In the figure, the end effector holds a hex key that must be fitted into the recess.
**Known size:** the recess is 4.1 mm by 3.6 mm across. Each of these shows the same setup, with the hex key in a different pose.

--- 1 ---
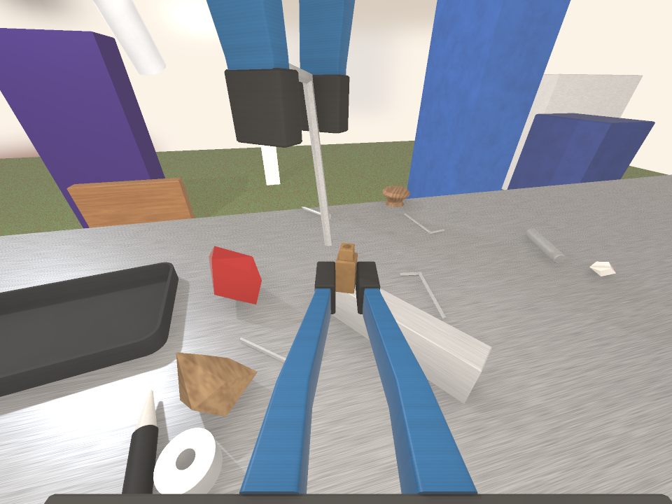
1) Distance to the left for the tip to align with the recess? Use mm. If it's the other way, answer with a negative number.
-8
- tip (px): (328, 244)
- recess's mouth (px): (347, 246)
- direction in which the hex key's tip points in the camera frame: [0.10, 0.88, 0.47]
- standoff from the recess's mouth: 2 mm

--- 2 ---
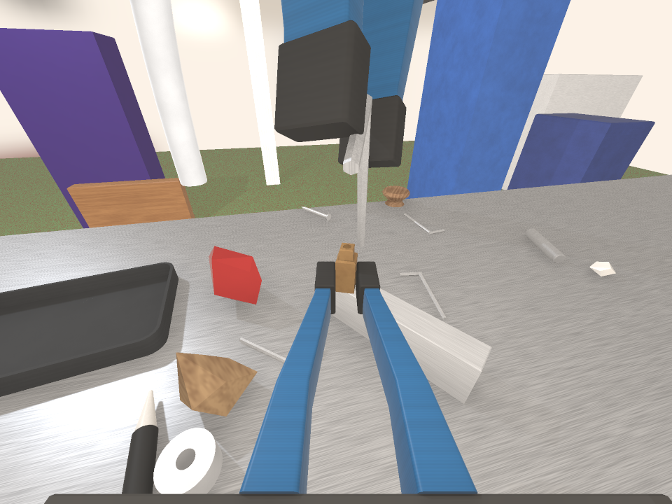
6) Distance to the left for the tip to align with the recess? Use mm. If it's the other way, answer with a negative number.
6
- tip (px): (360, 244)
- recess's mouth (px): (347, 246)
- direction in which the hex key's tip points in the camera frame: [0.07, 0.51, 0.86]
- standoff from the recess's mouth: 2 mm

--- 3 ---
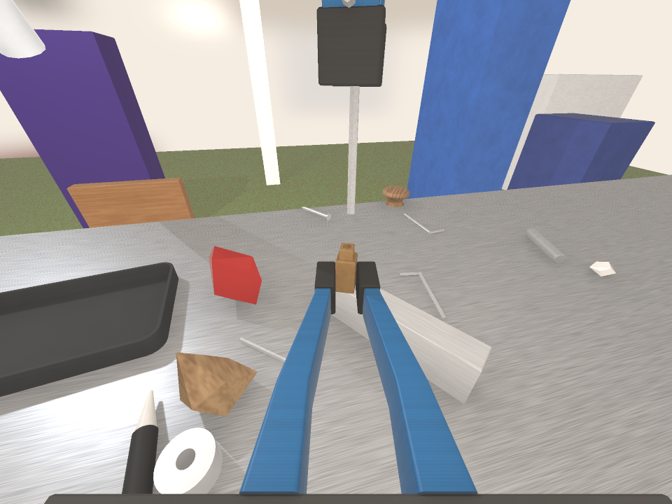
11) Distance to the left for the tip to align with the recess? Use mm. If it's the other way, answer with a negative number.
1
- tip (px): (350, 213)
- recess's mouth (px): (347, 246)
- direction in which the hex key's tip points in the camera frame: [-0.01, 0.91, 0.42]
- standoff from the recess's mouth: 16 mm

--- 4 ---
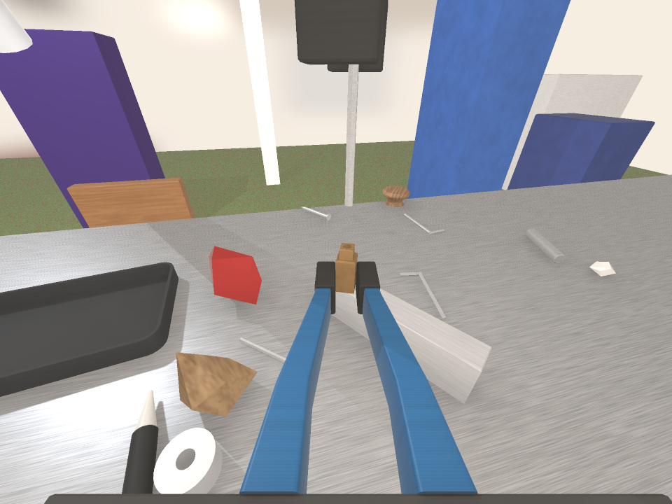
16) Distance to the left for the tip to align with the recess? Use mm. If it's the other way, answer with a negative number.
0
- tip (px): (348, 205)
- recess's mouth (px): (347, 246)
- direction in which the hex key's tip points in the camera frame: [-0.01, 0.85, 0.53]
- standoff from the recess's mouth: 20 mm

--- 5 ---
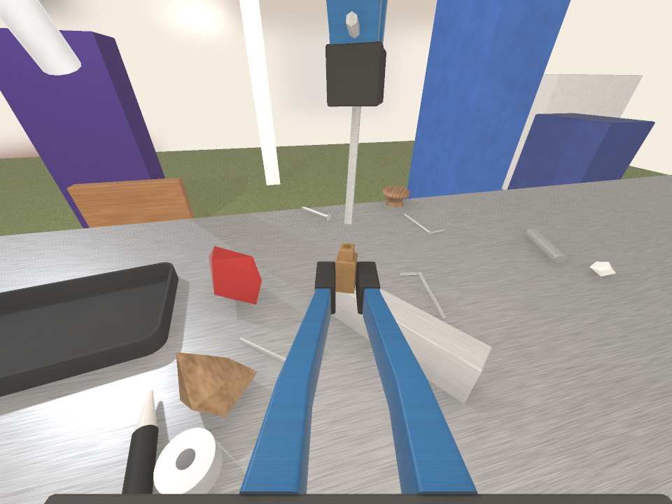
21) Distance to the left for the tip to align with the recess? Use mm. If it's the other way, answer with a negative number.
0
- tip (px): (348, 223)
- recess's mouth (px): (347, 246)
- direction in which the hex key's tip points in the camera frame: [-0.06, 0.96, 0.29]
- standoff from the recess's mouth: 11 mm

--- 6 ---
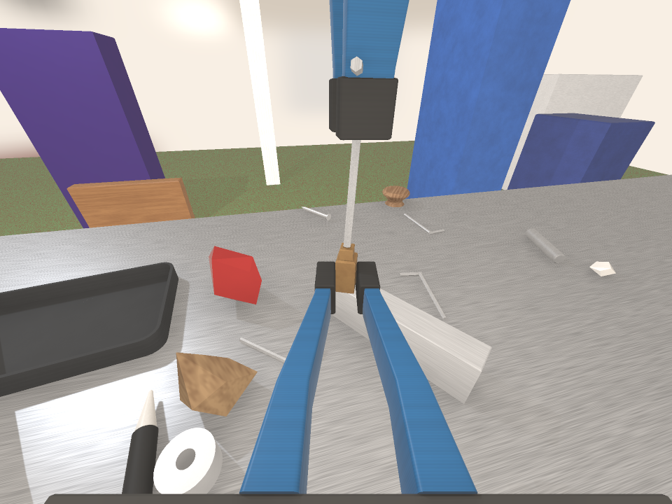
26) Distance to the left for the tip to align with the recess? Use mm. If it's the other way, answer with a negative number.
0
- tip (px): (347, 246)
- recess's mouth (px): (347, 246)
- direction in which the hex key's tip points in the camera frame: [-0.07, 0.92, 0.38]
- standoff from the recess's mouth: 1 mm

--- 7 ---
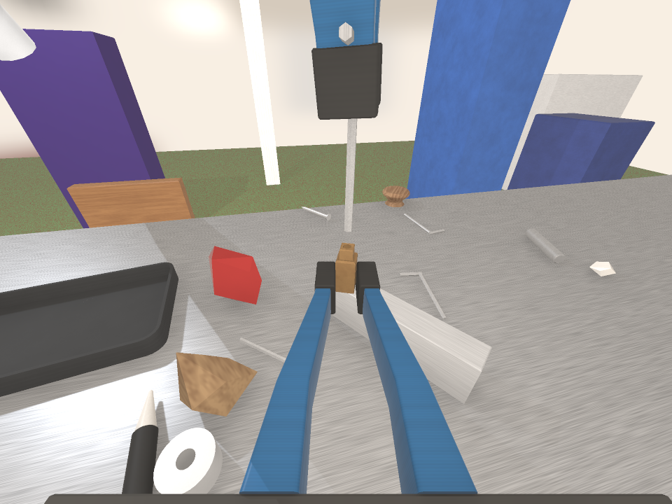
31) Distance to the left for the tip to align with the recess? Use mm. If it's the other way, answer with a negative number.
0
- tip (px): (348, 230)
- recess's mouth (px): (347, 246)
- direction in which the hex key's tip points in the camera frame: [-0.01, 0.87, 0.49]
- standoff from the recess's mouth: 9 mm

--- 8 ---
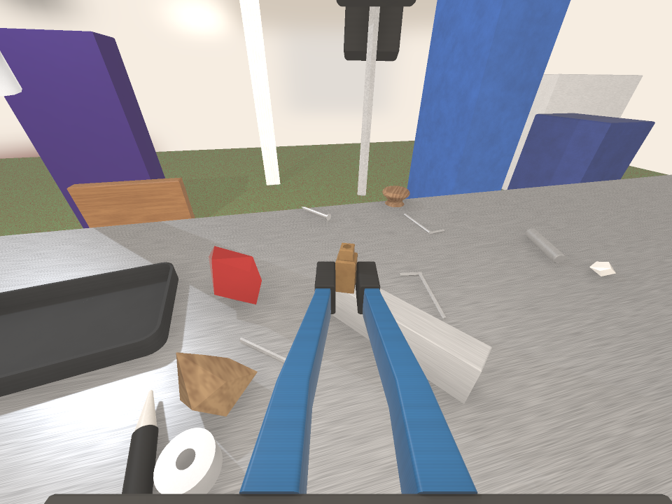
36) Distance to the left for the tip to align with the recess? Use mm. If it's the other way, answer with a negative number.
5
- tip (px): (361, 195)
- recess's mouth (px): (347, 246)
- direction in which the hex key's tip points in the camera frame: [-0.04, 0.95, 0.31]
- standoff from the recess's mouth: 27 mm
